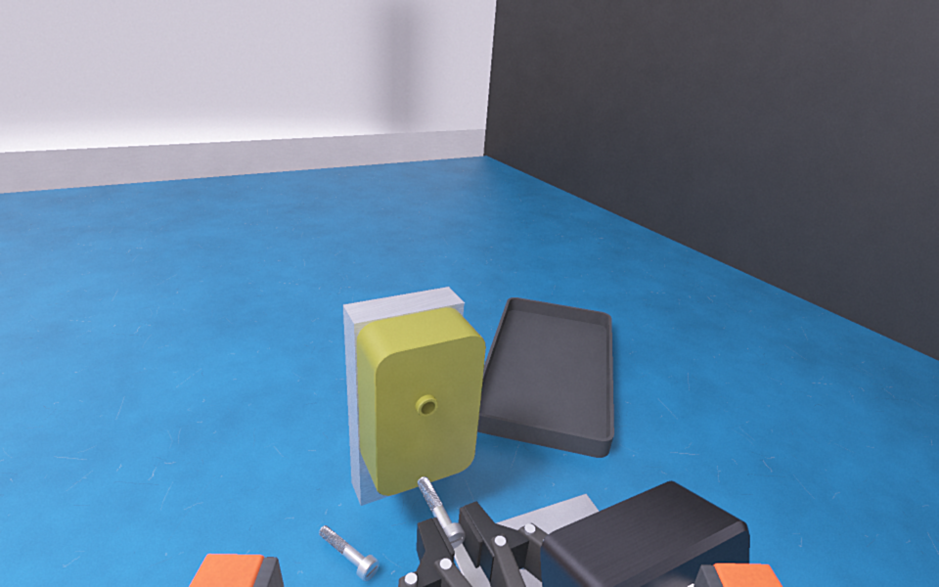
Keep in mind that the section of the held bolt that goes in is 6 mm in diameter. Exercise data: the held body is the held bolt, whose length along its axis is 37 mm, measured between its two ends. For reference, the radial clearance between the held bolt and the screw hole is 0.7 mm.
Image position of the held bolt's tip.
[422, 481]
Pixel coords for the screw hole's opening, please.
[428, 408]
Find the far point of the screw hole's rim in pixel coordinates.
[430, 412]
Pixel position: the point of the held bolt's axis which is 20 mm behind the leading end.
[438, 511]
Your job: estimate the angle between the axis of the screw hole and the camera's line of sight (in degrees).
46
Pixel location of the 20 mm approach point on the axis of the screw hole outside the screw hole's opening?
[445, 435]
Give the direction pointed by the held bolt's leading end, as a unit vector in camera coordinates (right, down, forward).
[-0.46, -0.45, 0.77]
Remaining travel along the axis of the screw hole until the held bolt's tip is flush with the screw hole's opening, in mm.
6.4 mm
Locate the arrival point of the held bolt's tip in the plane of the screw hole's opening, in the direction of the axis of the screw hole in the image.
[417, 472]
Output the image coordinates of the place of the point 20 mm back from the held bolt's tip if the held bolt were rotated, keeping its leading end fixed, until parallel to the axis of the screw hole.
[438, 511]
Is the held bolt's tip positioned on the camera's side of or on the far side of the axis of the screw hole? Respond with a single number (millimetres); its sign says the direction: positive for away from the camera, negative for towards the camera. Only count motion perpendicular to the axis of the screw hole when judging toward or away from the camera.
35.9
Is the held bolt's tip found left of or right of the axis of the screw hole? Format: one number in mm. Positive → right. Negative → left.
-20.0
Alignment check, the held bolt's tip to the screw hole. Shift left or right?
Right
